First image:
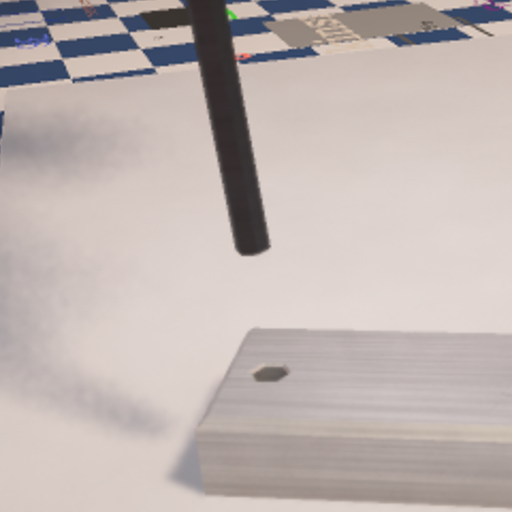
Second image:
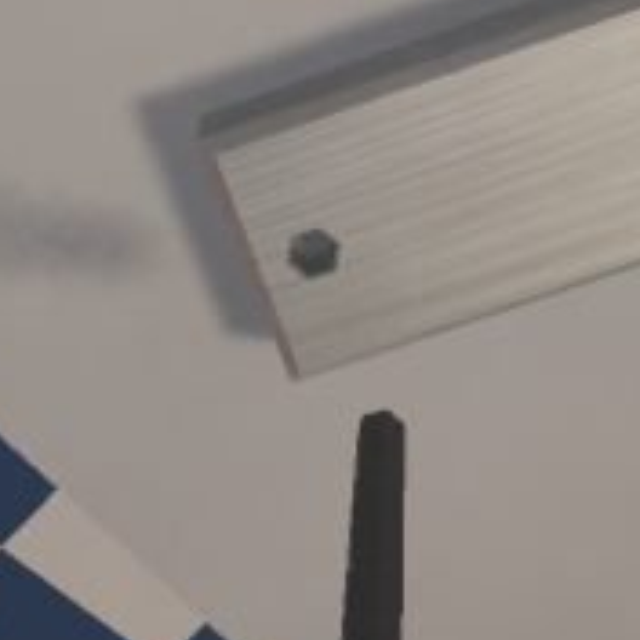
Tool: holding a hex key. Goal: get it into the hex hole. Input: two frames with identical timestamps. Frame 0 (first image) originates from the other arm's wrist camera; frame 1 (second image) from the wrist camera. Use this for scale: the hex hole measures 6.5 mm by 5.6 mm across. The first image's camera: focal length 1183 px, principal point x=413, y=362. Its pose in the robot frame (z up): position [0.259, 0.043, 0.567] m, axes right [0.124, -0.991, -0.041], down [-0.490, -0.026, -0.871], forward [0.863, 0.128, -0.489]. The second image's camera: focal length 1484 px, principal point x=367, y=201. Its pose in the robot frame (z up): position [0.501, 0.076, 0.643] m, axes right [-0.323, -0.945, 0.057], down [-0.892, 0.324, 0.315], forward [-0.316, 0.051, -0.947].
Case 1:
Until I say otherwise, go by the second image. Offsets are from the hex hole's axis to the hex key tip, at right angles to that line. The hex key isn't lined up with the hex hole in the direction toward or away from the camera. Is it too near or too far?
Too far
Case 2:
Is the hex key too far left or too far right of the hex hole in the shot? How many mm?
Right, 5.9 mm
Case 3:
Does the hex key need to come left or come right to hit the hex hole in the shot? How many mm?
Left, 5.9 mm
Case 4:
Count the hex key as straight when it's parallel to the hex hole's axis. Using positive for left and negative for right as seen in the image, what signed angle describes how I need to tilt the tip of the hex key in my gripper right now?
5°
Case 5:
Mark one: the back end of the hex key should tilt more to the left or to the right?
right
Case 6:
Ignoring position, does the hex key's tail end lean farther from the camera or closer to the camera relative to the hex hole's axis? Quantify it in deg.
1 deg closer
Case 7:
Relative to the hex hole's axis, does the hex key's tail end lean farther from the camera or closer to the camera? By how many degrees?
1 deg closer
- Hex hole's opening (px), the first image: x=269, y=372
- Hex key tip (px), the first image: x=253, y=250
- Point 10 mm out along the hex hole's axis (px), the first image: x=264, y=322
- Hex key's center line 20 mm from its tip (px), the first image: x=229, y=125
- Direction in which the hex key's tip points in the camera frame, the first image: [0.12, 0.89, 0.45]
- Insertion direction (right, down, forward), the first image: [0.04, 0.87, 0.49]
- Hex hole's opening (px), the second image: x=313, y=254
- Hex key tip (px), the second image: x=381, y=430
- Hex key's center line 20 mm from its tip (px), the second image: x=376, y=521
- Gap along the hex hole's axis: 29.0 mm
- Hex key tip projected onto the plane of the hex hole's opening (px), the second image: x=366, y=328
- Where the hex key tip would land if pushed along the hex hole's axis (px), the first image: x=271, y=408
